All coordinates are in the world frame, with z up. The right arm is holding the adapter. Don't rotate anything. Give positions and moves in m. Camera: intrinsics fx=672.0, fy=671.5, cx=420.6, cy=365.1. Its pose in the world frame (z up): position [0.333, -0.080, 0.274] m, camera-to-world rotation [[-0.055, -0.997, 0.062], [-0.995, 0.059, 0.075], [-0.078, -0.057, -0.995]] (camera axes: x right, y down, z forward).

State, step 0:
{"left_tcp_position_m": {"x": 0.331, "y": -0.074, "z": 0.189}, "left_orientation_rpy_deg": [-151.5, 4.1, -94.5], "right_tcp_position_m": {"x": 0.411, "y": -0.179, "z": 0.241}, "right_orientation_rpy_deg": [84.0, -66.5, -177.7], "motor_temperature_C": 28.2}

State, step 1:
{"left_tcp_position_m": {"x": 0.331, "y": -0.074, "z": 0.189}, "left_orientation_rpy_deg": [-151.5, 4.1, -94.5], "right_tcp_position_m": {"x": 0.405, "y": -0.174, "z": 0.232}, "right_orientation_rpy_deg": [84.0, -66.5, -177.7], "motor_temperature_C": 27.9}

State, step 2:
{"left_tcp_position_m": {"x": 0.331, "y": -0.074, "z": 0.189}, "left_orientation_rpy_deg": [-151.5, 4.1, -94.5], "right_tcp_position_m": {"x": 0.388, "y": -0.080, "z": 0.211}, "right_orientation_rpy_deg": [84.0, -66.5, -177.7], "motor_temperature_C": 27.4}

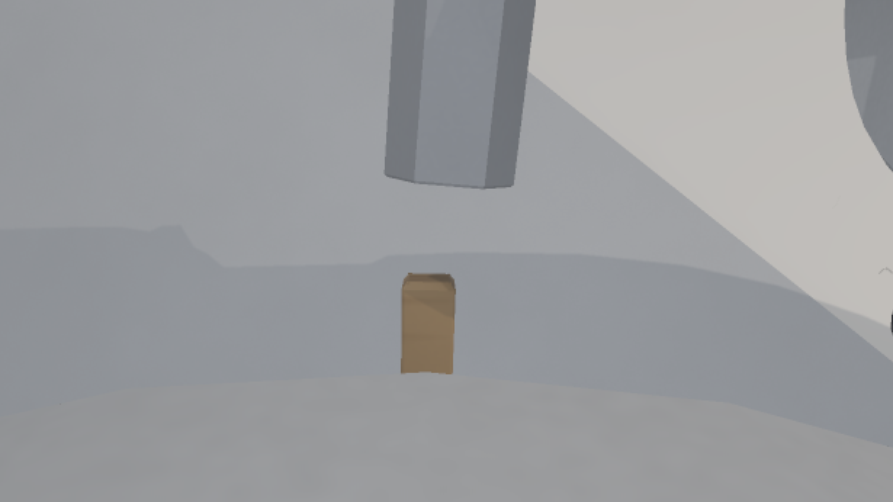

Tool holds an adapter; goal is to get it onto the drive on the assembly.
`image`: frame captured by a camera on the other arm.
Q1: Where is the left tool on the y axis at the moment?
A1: -0.074 m

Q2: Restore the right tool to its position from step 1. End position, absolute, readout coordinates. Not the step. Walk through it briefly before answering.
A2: Now at {"x": 0.388, "y": -0.080, "z": 0.211}
Move by {"x": 0.017, "y": -0.094, "z": 0.021}
x: 0.388 + 0.017 = 0.405
y: -0.080 - 0.094 = -0.174
z: 0.211 + 0.021 = 0.232
Final answer: {"x": 0.405, "y": -0.174, "z": 0.232}

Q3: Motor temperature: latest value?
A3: 27.4 C
